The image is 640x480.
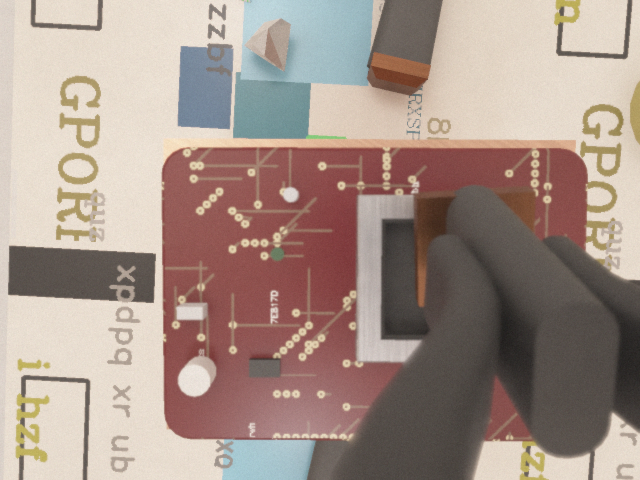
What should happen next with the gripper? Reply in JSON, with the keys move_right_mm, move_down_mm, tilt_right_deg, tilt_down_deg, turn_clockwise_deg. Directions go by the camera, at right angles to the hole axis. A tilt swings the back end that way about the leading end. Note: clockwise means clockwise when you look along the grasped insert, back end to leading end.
{"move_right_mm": -4.2, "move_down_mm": 9.9, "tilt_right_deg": 1, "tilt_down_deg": -14, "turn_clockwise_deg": 4}
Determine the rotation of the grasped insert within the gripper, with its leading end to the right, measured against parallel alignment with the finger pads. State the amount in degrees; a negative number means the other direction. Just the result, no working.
+1.0
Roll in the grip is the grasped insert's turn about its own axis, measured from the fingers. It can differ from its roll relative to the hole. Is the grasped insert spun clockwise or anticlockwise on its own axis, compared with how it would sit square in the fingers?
Anticlockwise
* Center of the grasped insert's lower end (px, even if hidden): (465,237)
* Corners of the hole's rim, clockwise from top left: (385,222), (500,223), (498,336), (384,335)
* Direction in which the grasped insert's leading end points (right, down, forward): [0.02, -0.29, 0.96]
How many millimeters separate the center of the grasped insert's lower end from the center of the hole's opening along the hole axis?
Hard to tell when looking along the axis: probably 0 to 13 mm. A side view would help.
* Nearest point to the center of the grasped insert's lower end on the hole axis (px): (446,282)
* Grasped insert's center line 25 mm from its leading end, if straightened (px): (499,245)
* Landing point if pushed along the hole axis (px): (461,237)
